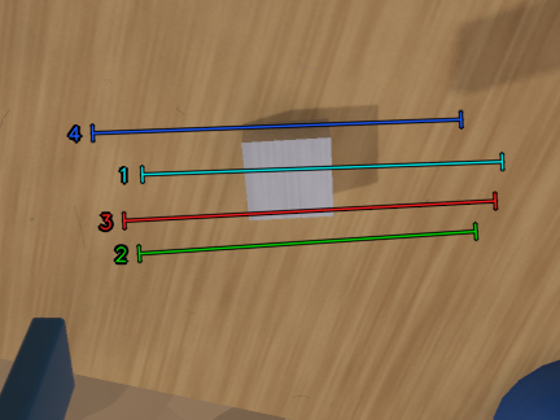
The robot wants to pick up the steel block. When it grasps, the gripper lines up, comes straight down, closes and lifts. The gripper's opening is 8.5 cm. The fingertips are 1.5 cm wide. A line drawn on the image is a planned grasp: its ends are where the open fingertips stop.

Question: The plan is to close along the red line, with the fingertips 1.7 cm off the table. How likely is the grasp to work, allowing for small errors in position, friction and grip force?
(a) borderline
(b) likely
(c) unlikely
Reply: c
